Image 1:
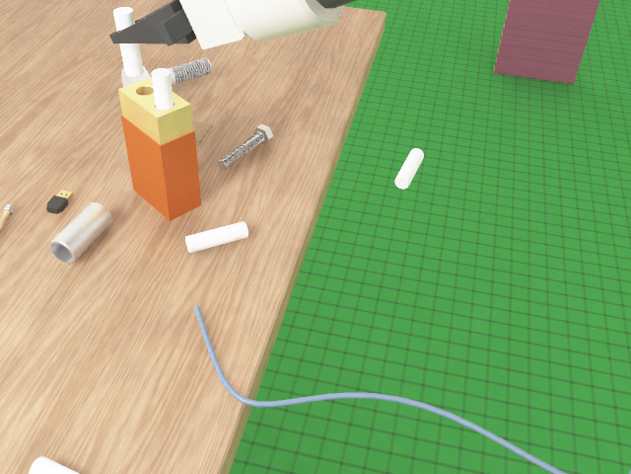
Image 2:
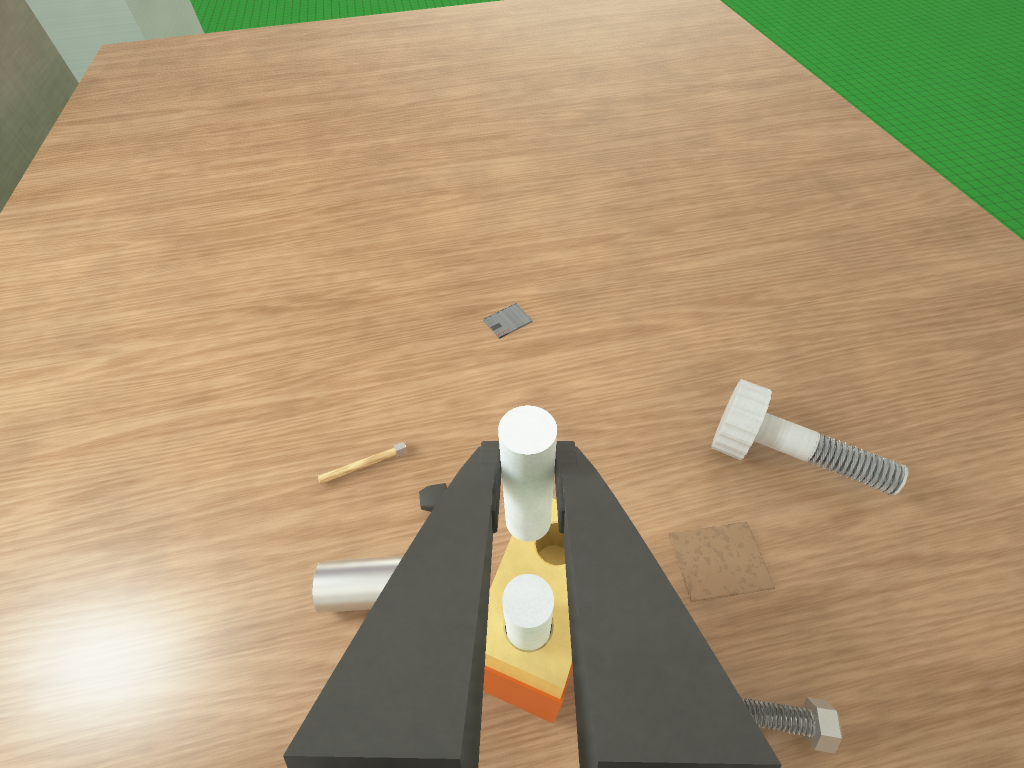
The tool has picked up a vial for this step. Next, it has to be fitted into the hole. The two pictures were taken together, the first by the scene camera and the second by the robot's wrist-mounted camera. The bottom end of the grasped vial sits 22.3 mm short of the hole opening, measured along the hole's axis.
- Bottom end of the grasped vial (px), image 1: (134, 73)
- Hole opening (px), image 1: (145, 90)
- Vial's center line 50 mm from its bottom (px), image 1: (124, 17)
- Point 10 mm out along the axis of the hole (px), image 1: (143, 80)
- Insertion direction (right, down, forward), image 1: [-0.04, 0.75, 0.67]
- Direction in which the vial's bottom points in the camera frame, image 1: [0.00, 0.76, 0.65]
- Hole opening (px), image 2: (557, 543)
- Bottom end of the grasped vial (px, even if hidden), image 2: (528, 521)
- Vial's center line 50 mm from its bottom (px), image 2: (527, 441)
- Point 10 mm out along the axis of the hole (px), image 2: (558, 533)
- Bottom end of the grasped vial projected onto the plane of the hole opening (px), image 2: (528, 544)
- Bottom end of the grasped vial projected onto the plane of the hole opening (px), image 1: (138, 96)

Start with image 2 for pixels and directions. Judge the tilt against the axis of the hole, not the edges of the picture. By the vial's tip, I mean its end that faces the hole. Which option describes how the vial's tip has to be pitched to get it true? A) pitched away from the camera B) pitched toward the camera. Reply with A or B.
A

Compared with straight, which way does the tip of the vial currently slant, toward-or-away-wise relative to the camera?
Toward the camera
